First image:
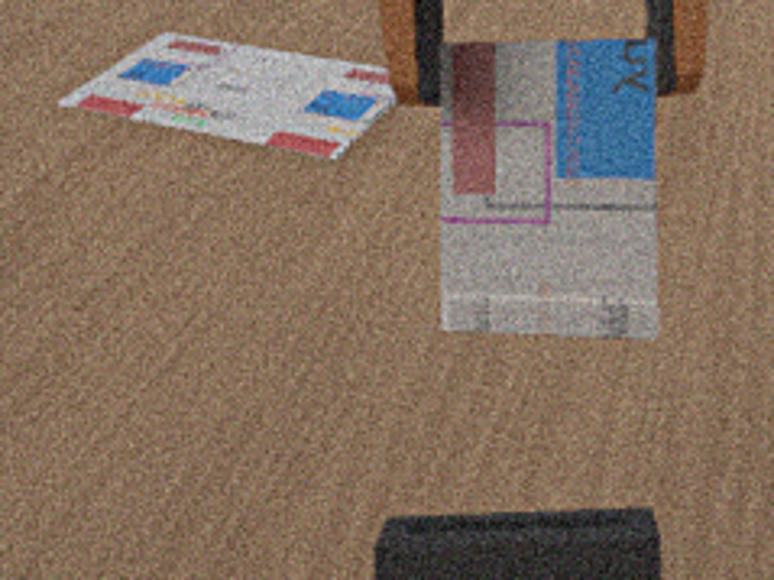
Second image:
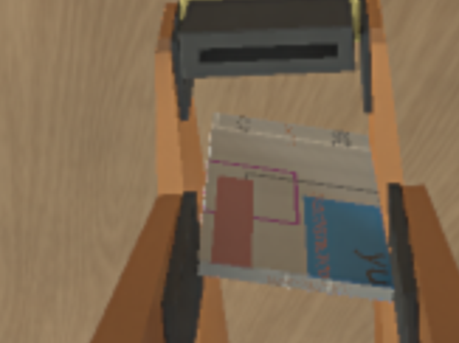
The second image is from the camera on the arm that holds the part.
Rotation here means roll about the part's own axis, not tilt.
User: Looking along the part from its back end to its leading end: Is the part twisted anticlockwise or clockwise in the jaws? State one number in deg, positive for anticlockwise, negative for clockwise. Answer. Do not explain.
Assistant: -13

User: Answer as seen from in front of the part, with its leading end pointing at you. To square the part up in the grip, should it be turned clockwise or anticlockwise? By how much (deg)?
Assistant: 13 degrees clockwise

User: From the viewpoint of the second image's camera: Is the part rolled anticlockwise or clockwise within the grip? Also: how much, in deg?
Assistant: 13 degrees clockwise
